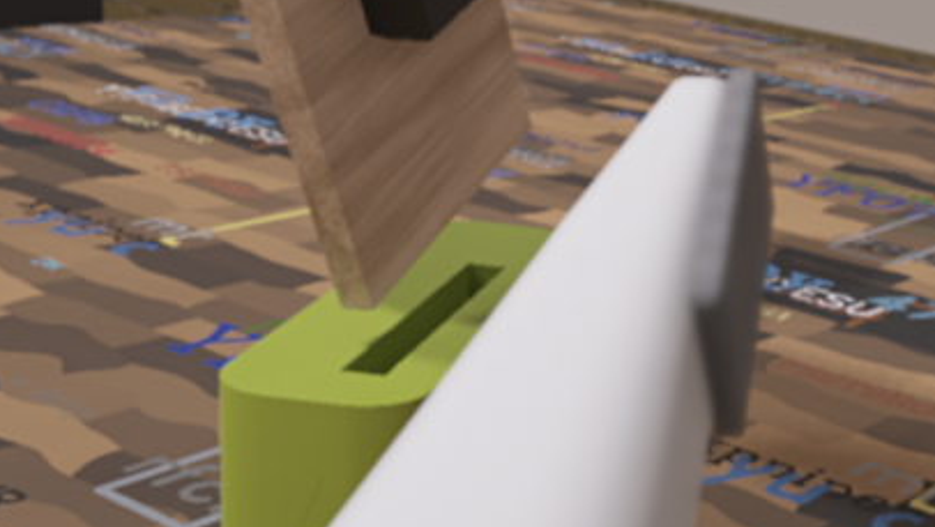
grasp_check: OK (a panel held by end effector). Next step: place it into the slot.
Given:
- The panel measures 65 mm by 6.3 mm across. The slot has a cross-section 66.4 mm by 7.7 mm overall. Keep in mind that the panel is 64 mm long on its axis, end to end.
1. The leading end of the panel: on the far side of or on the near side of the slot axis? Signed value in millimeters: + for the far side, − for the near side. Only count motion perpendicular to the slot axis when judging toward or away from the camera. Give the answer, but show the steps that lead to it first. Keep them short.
Leading end at [444, 210], slot at [431, 313]
Gap along the axis ≈ 19.1 mm
Pushed straight in, it lands at [441, 305]
Its miss has a component of 8.1 px to the far side
Scale that way ≈ 1.7 px/mm
Offset = 8.1 / 1.7 = 4.8 mm
Answer: 4.8
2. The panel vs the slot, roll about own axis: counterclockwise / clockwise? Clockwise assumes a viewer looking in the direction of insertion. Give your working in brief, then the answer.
Across its leading end, its midline runs from [429, 209] to [459, 211]
Matched to the slot, that would run from [428, 211] to [460, 210]
So it's rolled about 9° clockwise
Answer: Clockwise
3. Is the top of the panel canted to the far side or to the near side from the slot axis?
Near side
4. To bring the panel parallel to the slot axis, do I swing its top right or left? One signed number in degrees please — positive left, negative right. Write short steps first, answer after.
Leading end at [444, 210]
30 mm back along its center line: [406, 72]
If it were straight, that would be at [449, 56]
The difference has a component of 42.2 px left
At about 5.7 px/mm, that's 42.2 / 5.7 = 7.4 mm
Its top leans asin(7.4 / 30) = 14° that way, so its leading end points right
Answer: -14
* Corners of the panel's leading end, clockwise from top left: [504, 125], [532, 127], [374, 311], [341, 309]
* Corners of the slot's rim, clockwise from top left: [340, 370], [469, 262], [505, 266], [384, 375]
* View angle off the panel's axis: 60°
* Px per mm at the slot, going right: 5.5
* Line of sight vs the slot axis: 71°
